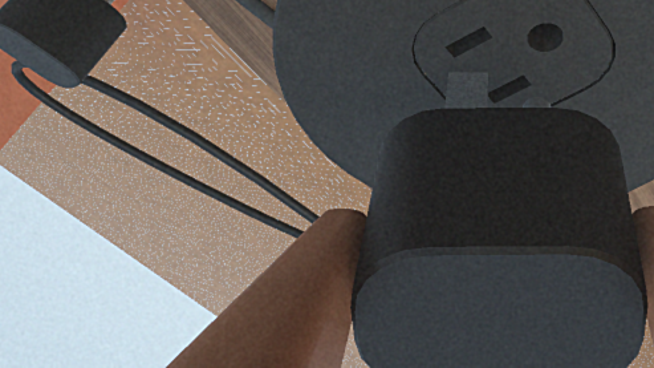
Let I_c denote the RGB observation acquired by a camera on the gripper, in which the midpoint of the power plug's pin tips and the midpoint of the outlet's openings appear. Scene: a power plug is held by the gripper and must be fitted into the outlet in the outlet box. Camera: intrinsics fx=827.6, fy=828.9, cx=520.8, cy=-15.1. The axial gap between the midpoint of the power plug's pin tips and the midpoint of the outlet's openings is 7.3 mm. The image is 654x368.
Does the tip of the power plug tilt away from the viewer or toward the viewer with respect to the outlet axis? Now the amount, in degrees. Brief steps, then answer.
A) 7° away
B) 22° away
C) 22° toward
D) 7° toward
Tip at (500,106)
30 mm back along its center line: (500,245)
If it were straight, that would be at (514,262)
The difference has a component of 16.6 px toward the viewer
At about 4.72 px/mm, that's 16.6 / 4.72 = 3.5 mm
Its tail end leans asin(3.5 / 30) = 7° that way, so its tip points away from the viewer
So: A
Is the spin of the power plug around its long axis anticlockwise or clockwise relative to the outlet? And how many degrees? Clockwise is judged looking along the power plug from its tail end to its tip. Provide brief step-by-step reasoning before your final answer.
Across its tip, its midline runs from (450,107) to (550,106)
Matched to the outlet, that would run from (458,128) to (543,85)
So it's rolled about 32° clockwise
So: Clockwise, 32°
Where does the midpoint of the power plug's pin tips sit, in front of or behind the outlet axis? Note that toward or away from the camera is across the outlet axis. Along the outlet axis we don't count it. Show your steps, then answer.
Tip at (500,106), outlet at (515,53)
Gap along the axis ≈ 7.3 mm
Pushed straight in, it lands at (498,77)
Its miss has a component of 22.1 px away from the viewer
Scale that way ≈ 4.49 px/mm
Offset = 22.1 / 4.49 = 4.9 mm
So: Behind
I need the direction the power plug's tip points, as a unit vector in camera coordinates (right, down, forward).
[-0.02, -0.48, 0.88]
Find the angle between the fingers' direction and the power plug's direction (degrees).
16°
